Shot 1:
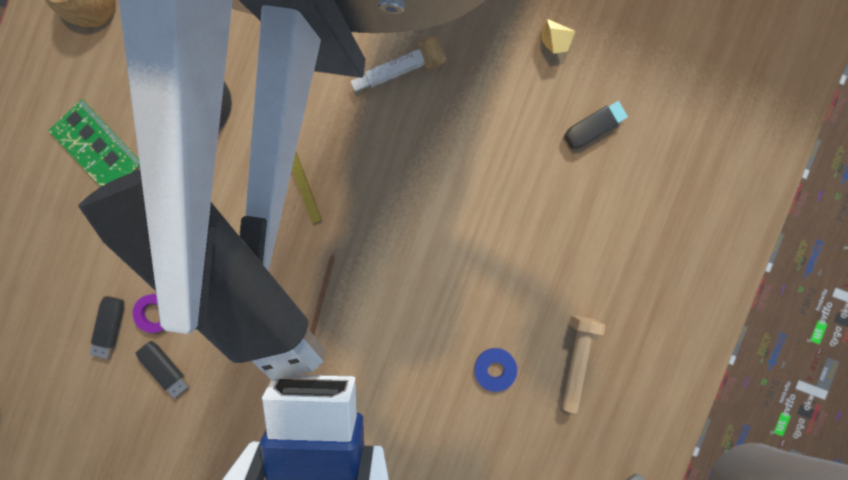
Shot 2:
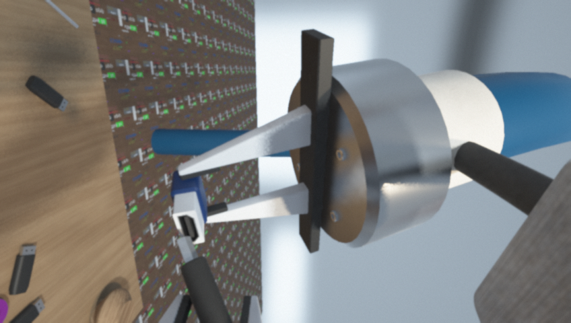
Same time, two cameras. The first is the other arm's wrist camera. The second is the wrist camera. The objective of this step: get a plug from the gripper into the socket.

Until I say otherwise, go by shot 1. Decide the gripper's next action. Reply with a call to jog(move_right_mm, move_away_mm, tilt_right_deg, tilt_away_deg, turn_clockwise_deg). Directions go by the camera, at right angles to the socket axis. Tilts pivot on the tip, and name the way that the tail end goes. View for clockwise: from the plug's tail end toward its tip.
jog(2.5, -3.2, 27, 9, -4)
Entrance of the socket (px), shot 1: x=310, y=387
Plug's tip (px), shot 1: x=295, y=367
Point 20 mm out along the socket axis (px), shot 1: x=302, y=301
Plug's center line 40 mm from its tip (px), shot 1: x=156, y=219
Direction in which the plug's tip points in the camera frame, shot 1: [0.37, 0.74, 0.57]
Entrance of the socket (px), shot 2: x=189, y=228
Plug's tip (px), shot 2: x=184, y=243
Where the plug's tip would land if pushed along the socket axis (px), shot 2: x=185, y=236
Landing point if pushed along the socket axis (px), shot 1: x=296, y=379
